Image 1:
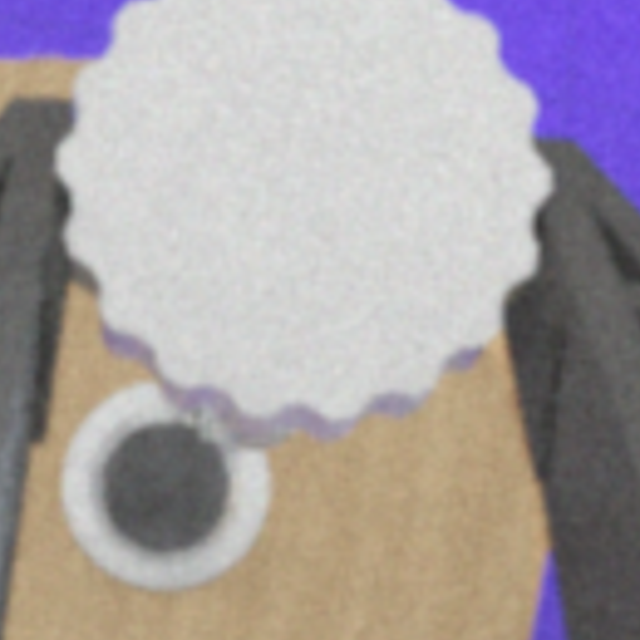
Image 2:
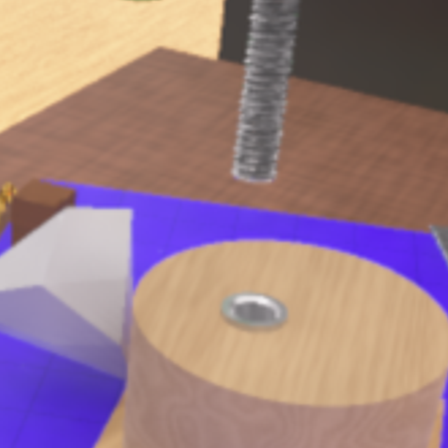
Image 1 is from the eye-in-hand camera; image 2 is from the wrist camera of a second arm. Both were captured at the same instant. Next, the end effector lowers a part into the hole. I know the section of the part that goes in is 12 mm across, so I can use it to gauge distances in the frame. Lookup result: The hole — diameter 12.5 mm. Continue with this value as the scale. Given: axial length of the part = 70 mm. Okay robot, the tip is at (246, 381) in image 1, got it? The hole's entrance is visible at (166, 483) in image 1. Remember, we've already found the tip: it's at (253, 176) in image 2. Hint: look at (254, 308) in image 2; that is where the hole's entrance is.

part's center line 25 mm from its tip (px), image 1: (262, 321)
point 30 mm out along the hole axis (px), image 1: (176, 399)
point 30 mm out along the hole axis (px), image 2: (269, 211)
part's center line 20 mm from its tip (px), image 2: (263, 100)
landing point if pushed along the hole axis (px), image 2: (236, 305)
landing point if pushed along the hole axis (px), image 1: (222, 493)
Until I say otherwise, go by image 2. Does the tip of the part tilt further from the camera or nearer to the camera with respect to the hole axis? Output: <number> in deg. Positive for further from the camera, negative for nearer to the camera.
-5
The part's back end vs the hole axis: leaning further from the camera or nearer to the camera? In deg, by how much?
5° further
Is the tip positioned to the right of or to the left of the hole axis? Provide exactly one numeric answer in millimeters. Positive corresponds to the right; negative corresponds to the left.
-5.4
